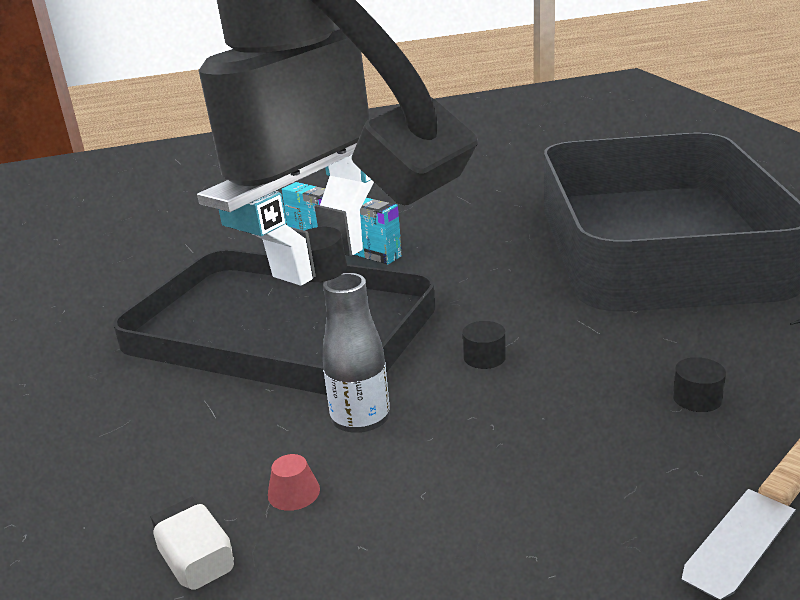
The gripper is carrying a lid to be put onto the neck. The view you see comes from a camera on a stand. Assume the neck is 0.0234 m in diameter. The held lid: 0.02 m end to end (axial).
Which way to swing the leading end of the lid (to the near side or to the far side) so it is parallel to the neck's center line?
near side
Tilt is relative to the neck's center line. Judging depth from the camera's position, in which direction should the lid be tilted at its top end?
Away from the camera's position
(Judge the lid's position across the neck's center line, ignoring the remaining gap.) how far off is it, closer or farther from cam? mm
farther, 10 mm
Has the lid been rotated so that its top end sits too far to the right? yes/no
no
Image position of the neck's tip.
(344, 282)
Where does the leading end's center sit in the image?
(322, 269)
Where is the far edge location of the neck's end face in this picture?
(342, 273)
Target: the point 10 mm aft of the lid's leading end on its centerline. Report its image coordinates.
(319, 254)
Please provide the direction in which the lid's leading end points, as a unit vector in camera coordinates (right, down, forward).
[0.13, 0.84, 0.52]
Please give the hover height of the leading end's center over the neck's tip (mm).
4
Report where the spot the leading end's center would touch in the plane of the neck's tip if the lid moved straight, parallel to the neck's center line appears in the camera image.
(323, 276)
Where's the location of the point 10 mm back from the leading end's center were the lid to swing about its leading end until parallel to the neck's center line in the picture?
(320, 253)
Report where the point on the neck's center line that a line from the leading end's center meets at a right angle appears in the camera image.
(343, 275)
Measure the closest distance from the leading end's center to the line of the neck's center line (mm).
15
